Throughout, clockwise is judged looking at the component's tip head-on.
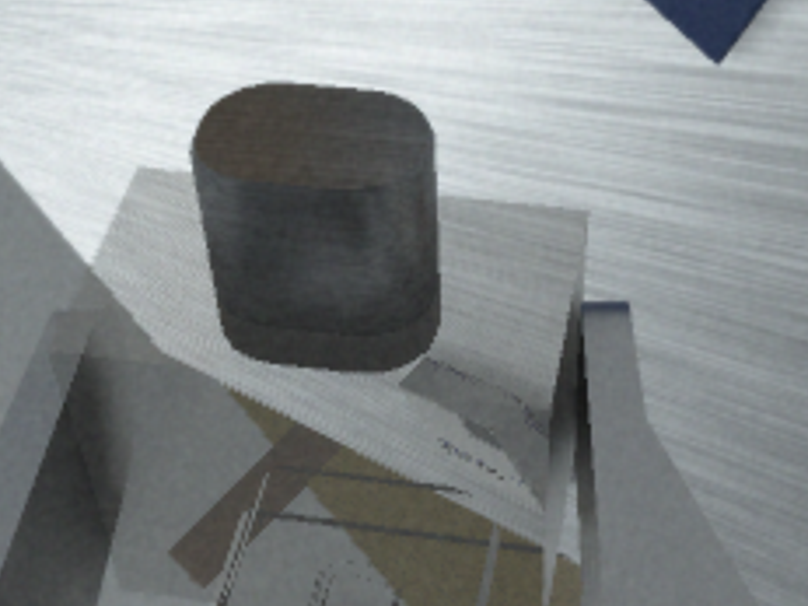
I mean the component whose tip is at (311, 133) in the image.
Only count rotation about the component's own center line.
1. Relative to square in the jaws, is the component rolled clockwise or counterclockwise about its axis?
clockwise

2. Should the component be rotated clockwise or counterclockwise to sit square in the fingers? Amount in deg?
9° counterclockwise

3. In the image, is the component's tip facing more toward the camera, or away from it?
toward
